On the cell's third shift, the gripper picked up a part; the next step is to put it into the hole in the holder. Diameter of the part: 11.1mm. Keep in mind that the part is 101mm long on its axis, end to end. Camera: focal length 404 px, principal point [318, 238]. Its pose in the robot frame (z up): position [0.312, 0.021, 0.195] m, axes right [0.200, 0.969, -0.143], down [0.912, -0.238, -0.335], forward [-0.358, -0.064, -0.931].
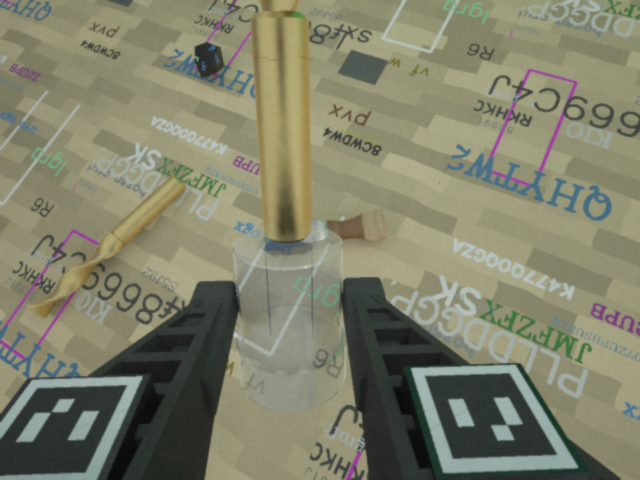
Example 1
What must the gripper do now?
It's lined up and straight, so push it straight in.

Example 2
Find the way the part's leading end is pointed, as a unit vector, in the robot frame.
[0.69, -0.24, -0.69]

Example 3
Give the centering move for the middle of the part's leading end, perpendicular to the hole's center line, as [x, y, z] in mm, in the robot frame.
[0.0, 0.0, 0.0]
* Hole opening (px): [288, 242]
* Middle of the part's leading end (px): [288, 235]
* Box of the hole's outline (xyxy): [264, 233, 312, 252]
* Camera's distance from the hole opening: 9.5 cm
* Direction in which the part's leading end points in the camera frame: [0.00, 0.91, 0.41]
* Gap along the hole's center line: 2 mm
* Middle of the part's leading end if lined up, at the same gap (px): [288, 235]
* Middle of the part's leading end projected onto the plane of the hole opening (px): [288, 242]
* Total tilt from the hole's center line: 0°
